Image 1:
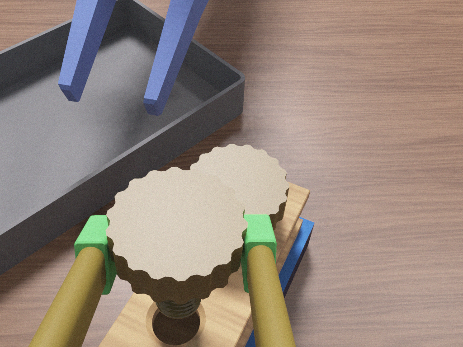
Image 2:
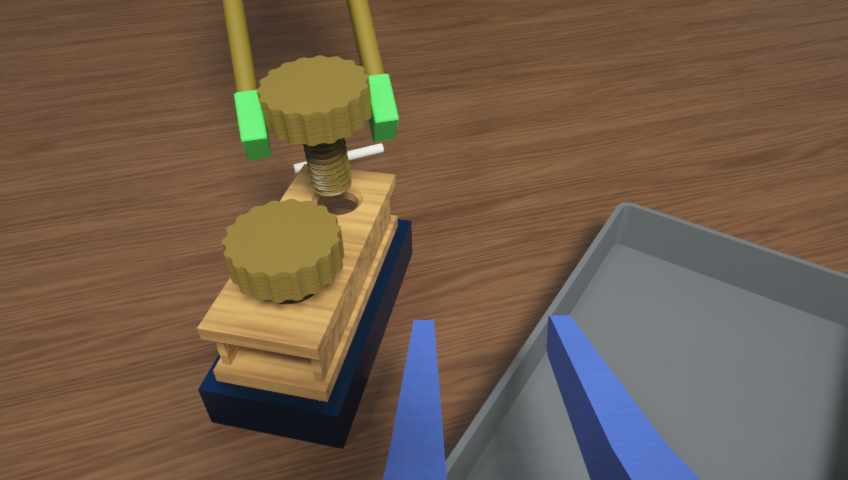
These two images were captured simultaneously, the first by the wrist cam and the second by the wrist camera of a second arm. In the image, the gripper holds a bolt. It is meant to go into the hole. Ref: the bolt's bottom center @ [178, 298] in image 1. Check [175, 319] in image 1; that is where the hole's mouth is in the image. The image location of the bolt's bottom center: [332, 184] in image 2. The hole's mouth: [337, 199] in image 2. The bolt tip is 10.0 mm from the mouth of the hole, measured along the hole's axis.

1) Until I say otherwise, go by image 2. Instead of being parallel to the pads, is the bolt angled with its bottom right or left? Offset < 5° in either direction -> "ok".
ok
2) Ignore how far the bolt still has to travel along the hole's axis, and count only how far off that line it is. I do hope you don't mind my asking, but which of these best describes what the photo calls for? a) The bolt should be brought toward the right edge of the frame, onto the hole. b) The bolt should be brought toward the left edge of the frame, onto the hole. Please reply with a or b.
a
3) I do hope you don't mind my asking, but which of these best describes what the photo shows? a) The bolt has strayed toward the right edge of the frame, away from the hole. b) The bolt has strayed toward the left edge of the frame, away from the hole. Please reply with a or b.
b
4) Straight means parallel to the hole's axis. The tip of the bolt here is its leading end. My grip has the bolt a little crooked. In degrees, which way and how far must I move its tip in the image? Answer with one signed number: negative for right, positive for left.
3°
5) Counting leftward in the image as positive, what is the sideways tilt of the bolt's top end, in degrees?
3°
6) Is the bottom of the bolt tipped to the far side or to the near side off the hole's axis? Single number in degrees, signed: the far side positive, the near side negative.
4
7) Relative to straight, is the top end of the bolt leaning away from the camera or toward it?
It leans 4 degrees toward the camera.
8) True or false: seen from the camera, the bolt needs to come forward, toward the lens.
False
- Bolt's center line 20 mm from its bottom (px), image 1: [178, 267]
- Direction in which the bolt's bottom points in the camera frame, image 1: [-0.08, 0.66, 0.75]
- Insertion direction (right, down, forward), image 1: [-0.03, 0.62, 0.79]
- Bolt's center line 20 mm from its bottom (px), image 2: [324, 143]
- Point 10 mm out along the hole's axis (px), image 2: [334, 179]
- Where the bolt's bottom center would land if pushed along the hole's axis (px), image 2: [334, 204]
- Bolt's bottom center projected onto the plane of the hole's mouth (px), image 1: [180, 310]
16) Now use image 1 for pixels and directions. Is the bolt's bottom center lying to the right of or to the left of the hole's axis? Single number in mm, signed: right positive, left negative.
2
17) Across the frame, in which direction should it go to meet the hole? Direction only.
left
